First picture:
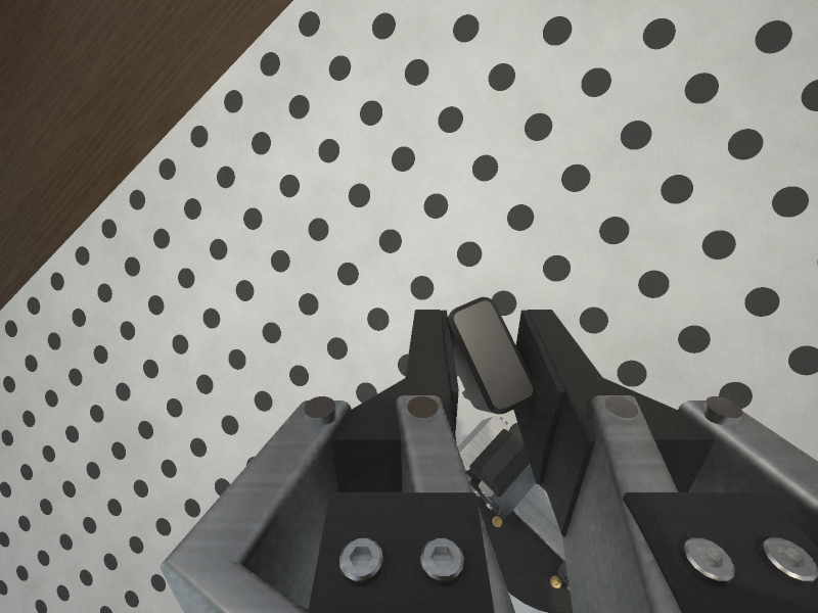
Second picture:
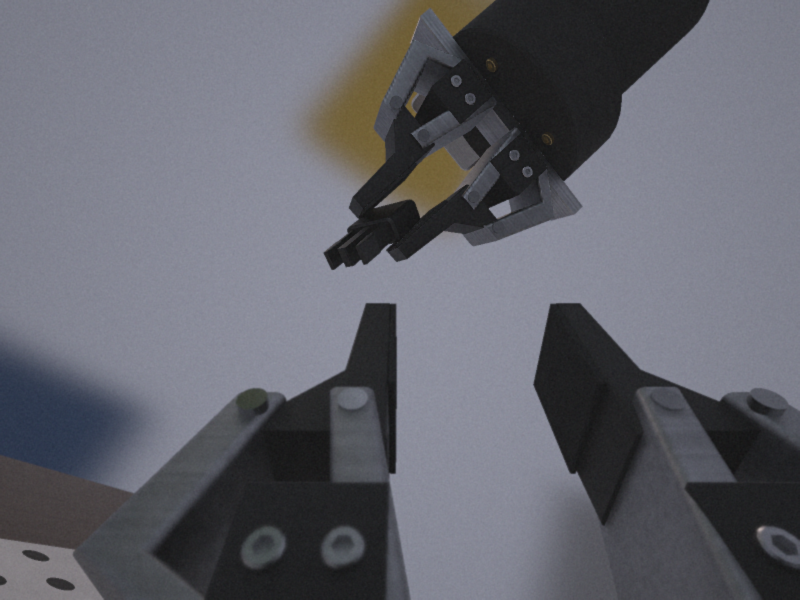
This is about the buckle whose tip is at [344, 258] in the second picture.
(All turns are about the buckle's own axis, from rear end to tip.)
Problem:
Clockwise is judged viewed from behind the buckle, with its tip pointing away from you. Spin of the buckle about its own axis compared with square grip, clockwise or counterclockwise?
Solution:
Counterclockwise
